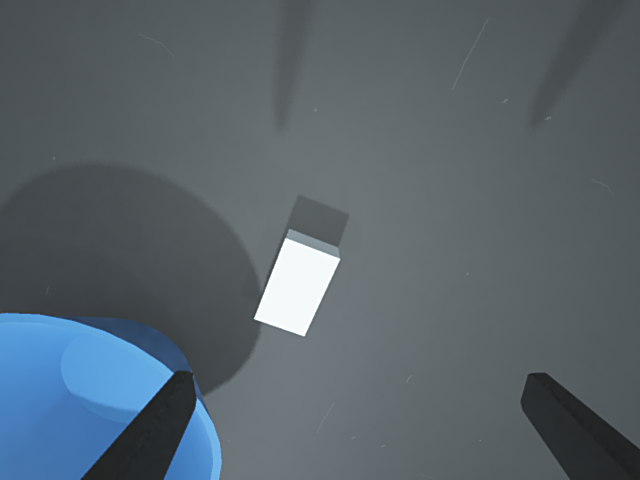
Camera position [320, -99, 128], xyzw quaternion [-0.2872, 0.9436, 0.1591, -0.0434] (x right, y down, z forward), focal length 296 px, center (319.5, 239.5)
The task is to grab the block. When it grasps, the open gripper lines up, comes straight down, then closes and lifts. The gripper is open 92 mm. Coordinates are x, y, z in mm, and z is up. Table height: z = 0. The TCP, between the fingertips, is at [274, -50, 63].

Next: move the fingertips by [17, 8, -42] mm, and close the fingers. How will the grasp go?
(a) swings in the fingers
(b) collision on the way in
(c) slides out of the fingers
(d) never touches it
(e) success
d

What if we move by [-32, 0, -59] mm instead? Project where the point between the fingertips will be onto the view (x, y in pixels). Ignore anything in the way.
[398, 320]

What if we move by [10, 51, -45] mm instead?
[264, 373]

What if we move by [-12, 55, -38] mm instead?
[299, 411]

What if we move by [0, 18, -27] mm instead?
[323, 361]
